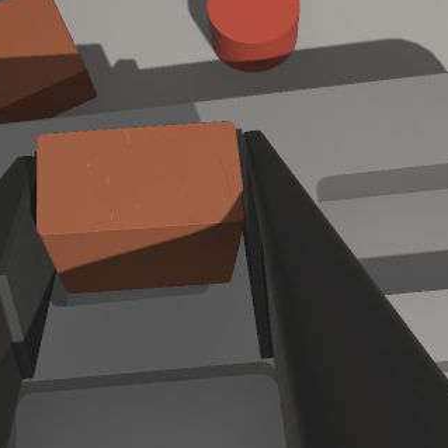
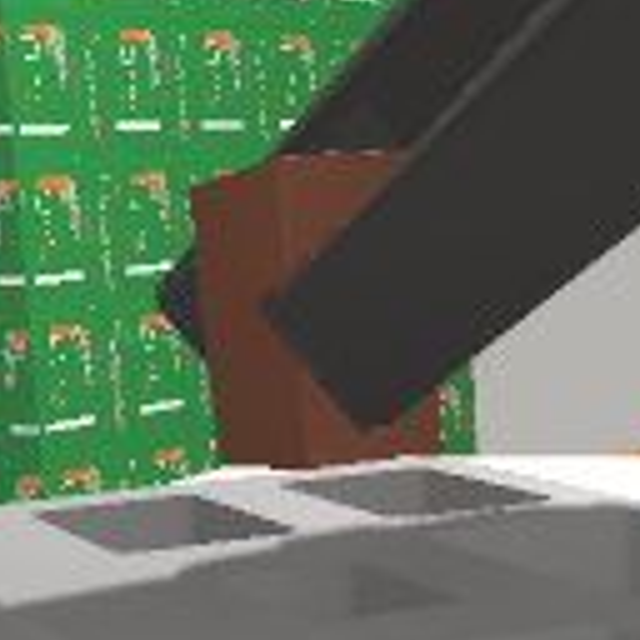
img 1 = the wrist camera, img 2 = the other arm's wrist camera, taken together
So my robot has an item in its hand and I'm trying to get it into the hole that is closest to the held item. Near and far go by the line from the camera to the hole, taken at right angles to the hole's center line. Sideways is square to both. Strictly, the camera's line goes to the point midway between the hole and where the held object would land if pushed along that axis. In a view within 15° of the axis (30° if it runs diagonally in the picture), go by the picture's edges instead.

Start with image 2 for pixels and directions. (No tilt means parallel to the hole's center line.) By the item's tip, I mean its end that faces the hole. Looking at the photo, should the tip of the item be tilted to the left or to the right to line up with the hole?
To the left.
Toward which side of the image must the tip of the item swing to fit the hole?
Left
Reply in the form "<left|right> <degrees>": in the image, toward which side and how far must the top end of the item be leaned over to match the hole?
right 3
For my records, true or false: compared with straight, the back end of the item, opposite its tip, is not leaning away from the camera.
False
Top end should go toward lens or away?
toward
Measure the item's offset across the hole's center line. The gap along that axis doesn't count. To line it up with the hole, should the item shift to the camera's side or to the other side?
the camera's side
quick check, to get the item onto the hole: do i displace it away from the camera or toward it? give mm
toward the camera, 6 mm
